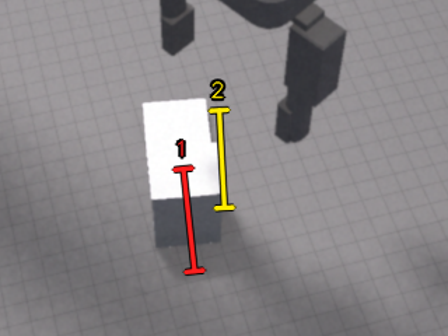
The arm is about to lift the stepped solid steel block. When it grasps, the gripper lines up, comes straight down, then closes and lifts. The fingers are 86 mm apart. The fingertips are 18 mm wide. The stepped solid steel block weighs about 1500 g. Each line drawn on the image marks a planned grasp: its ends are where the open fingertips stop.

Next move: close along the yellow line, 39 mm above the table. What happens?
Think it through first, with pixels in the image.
Open fingertips: (219, 110) and (224, 207)
Way in: a finger hits the stepped solid steel block at (211, 188).
Answer: A finger hits the stepped solid steel block on the way in.
